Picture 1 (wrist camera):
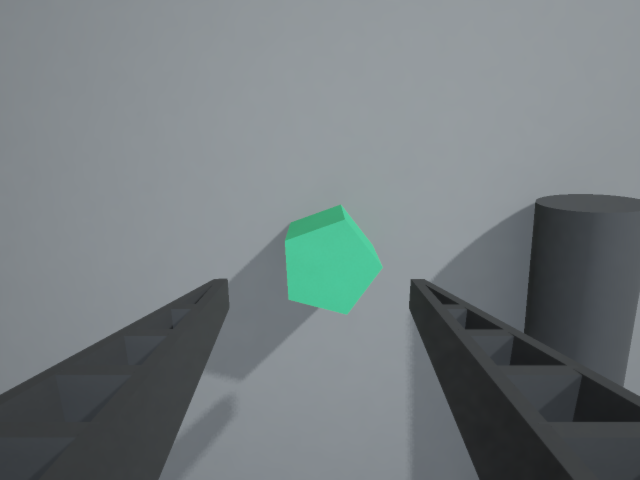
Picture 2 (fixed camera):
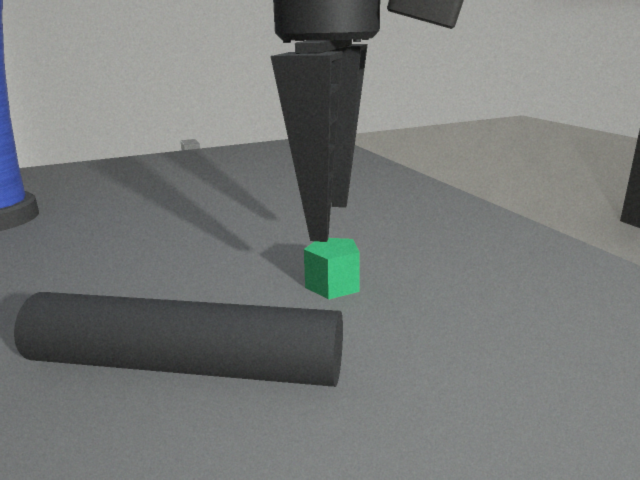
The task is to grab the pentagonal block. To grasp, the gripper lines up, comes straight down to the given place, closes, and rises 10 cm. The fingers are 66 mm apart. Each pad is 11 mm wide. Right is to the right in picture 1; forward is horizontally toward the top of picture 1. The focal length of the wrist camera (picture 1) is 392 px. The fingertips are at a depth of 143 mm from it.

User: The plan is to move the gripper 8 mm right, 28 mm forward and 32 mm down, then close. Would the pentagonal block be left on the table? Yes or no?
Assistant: Yes

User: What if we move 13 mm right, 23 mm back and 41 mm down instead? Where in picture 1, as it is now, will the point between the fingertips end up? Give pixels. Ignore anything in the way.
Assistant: (346, 303)

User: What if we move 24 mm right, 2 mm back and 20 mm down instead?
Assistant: (377, 277)

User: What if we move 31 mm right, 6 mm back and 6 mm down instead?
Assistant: (400, 301)
